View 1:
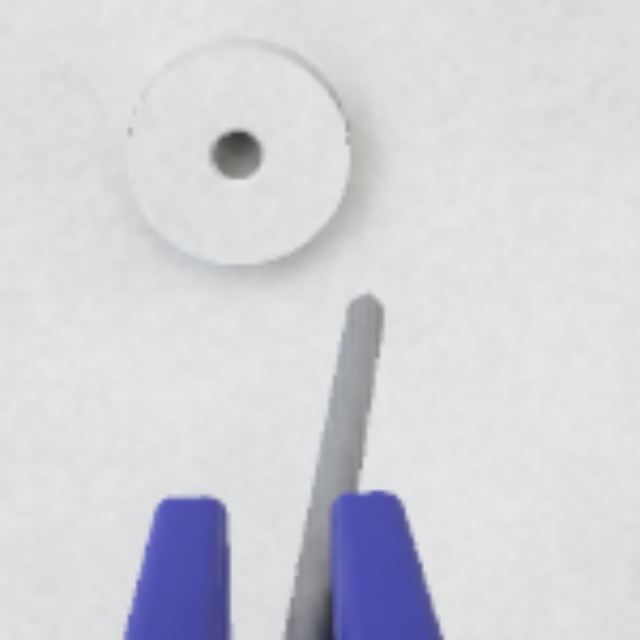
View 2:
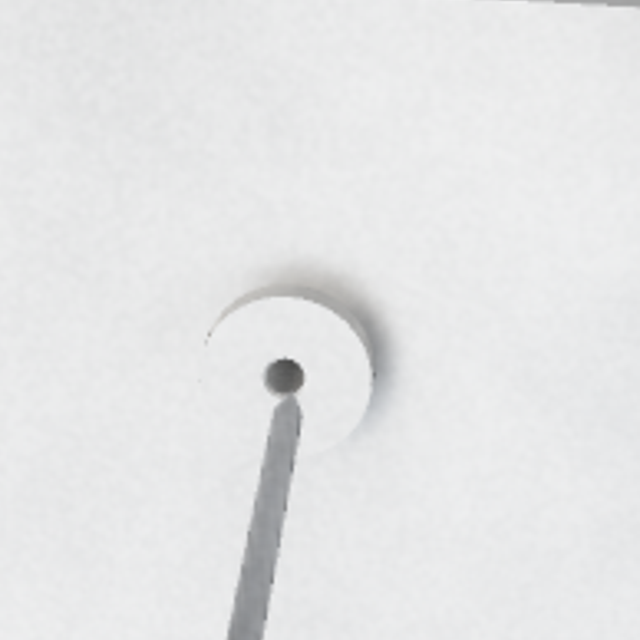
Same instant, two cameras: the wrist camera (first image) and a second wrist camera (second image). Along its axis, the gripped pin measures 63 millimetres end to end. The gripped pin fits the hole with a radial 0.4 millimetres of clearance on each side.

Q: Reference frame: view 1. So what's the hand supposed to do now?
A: Swing the gripped pin's tail end 6° right, pivoting on its tip. Shift the gripped pin 6 mm left and 2 mm closer to the camera. Then push it straight in.
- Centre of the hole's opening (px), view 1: (238, 157)
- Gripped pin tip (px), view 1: (368, 295)
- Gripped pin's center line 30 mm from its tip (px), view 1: (324, 552)
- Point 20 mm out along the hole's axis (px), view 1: (236, 278)
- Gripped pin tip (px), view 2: (292, 392)
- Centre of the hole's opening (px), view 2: (285, 378)
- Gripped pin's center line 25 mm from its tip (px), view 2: (247, 626)
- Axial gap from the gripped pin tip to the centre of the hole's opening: 17 mm
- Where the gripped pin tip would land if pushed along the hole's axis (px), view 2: (314, 293)
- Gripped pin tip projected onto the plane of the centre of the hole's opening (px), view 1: (356, 189)

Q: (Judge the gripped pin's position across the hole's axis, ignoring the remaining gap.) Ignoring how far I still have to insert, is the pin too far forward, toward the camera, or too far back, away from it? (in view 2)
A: It's too far forward.

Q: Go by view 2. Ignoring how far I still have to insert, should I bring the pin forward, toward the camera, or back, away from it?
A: I should bring it back.
